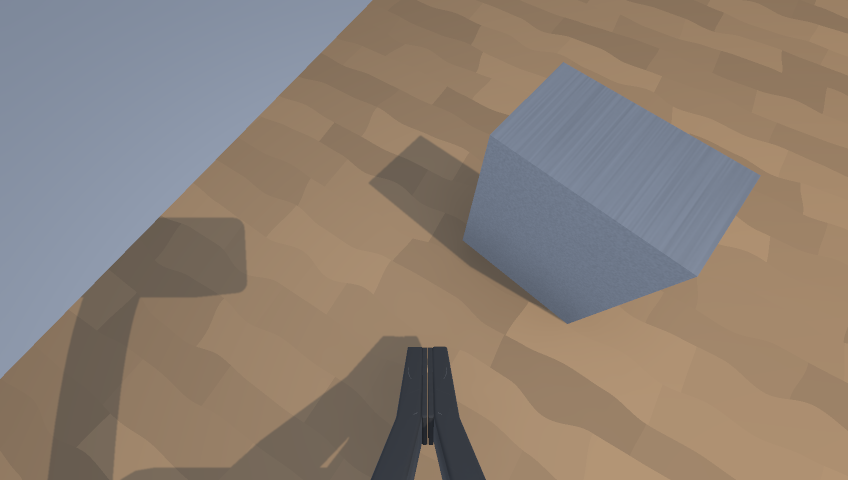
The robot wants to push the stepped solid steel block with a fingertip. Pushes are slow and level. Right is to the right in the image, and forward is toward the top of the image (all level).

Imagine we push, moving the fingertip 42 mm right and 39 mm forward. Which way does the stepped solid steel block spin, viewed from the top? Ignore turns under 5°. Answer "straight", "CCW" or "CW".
straight

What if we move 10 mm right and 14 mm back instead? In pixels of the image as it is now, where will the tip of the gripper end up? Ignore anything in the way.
(455, 403)
